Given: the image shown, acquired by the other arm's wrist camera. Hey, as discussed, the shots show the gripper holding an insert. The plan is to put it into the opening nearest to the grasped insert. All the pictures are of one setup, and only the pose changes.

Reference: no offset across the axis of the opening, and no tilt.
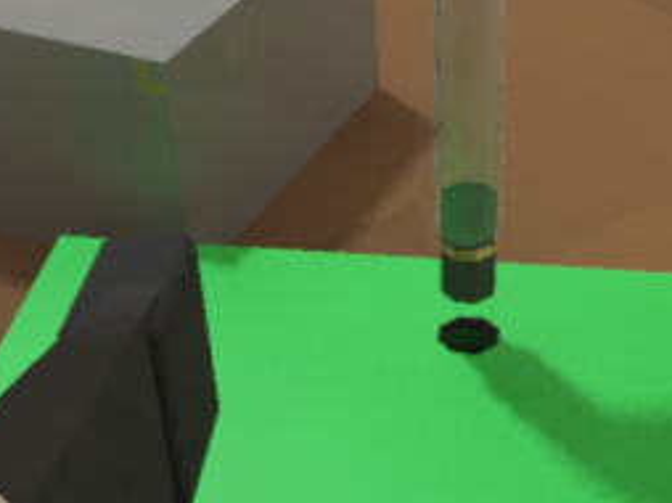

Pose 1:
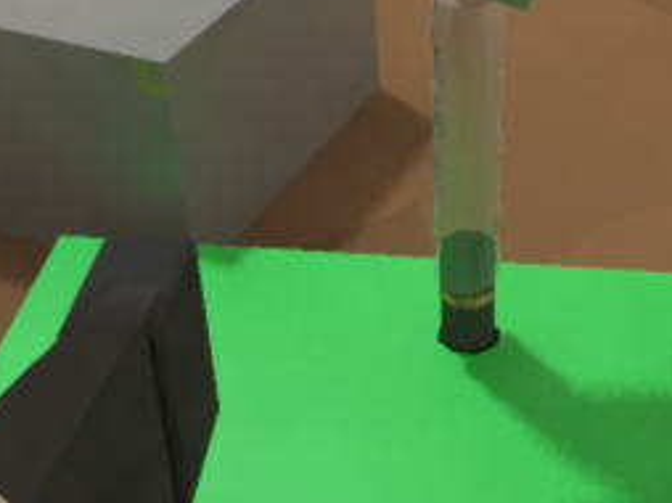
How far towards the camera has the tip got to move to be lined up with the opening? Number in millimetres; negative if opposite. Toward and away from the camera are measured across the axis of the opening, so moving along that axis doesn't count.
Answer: 0.0

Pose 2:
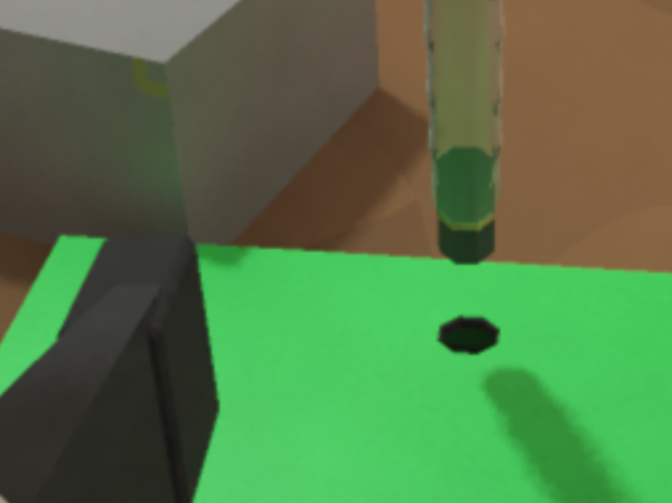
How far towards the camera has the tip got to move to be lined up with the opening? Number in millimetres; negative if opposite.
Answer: -1.9

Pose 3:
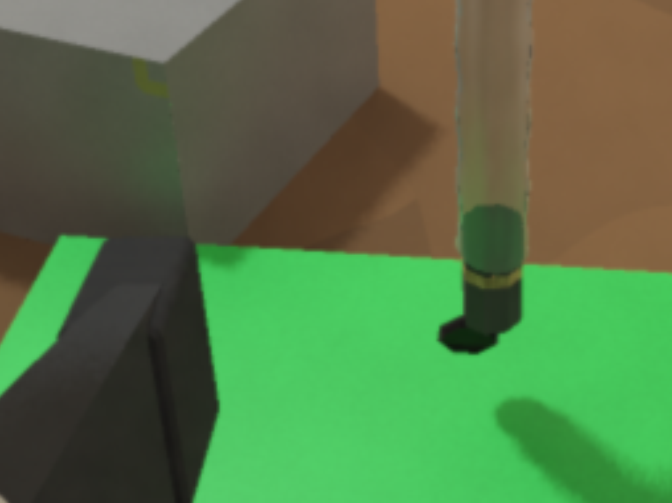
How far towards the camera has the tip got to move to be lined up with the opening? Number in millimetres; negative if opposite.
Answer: -9.4

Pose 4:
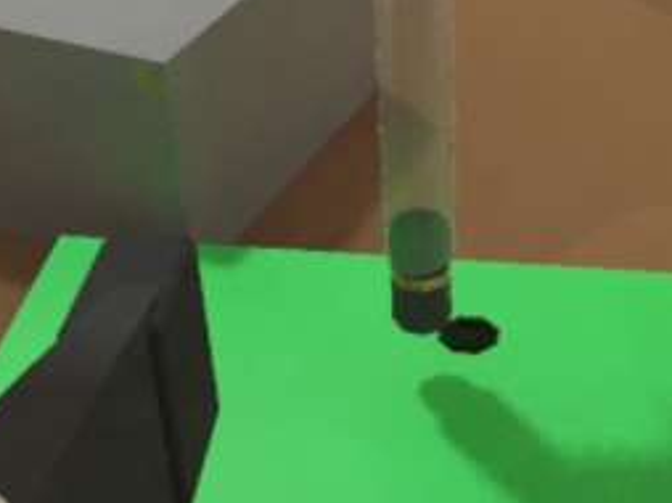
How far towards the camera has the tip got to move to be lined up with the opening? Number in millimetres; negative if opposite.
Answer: -6.5

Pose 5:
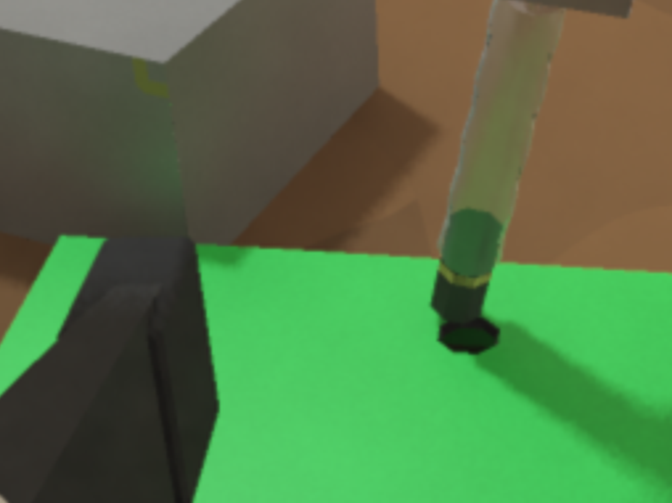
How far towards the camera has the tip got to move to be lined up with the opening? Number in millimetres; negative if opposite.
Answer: +3.6

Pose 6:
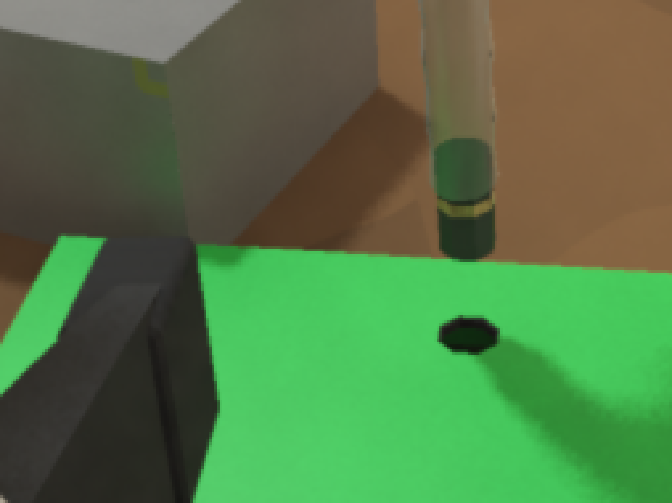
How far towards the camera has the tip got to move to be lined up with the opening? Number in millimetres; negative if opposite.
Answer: +1.7

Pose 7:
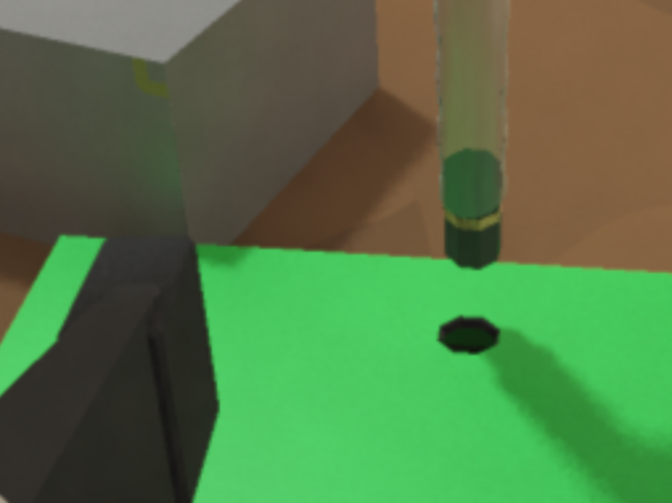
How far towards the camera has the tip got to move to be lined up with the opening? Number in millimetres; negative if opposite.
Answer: +3.0
